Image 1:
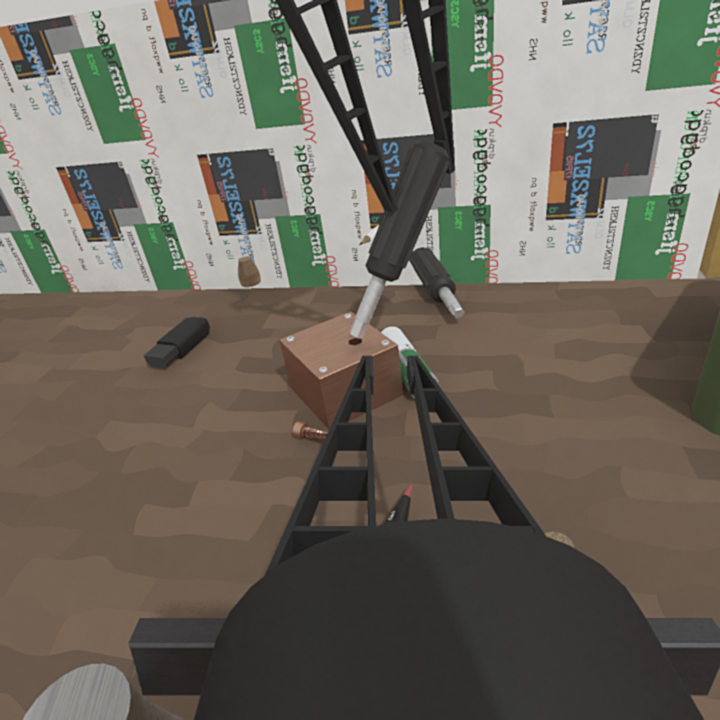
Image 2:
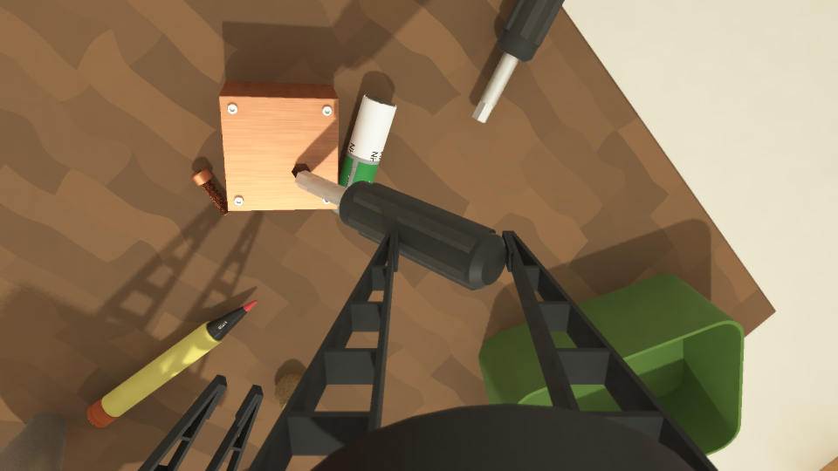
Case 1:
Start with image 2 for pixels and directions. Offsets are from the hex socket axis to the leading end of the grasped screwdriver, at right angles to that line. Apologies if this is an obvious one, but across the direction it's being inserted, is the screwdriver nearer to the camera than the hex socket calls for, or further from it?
further

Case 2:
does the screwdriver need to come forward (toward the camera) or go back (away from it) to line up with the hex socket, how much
forward, 2 mm

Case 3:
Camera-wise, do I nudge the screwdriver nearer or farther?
nearer

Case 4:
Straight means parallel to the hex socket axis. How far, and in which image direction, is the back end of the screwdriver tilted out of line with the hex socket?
33.6° to the right

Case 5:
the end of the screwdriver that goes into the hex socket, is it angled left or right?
left

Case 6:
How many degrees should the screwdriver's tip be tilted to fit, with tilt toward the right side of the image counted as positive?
33.6°

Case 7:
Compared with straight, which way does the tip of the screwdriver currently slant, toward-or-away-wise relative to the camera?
Toward the camera

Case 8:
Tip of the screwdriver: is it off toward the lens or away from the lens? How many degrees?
Toward the lens, 3.8°

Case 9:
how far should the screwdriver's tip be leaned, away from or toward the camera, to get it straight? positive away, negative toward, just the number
+3.8°
